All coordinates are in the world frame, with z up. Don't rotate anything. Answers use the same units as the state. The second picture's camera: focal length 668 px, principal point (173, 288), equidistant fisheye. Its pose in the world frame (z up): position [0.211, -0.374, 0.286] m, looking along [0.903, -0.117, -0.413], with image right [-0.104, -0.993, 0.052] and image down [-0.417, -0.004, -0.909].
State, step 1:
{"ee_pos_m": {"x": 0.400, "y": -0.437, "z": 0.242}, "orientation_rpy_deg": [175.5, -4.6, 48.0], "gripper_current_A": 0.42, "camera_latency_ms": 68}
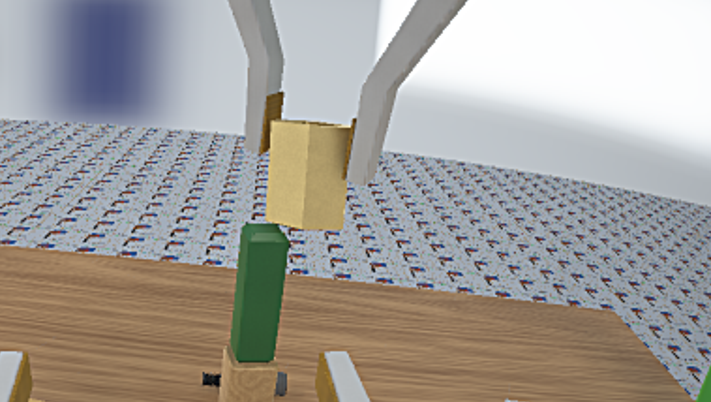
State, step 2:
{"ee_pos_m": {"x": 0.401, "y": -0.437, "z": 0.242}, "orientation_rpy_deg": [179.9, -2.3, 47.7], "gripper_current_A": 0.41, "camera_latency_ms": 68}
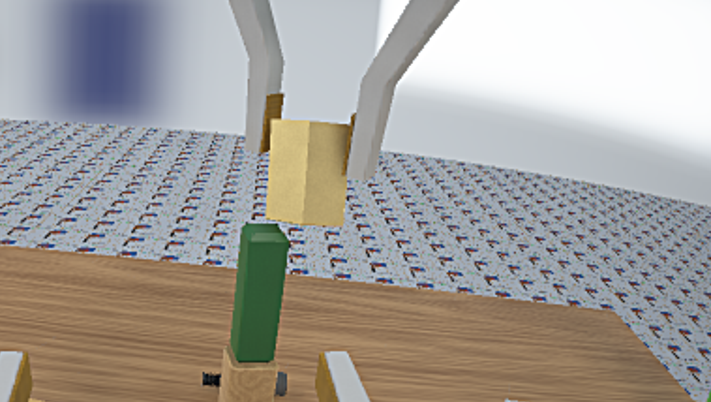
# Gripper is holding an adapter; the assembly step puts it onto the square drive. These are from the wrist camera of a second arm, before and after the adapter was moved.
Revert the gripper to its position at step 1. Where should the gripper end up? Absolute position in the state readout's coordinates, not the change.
{"x": 0.400, "y": -0.437, "z": 0.242}
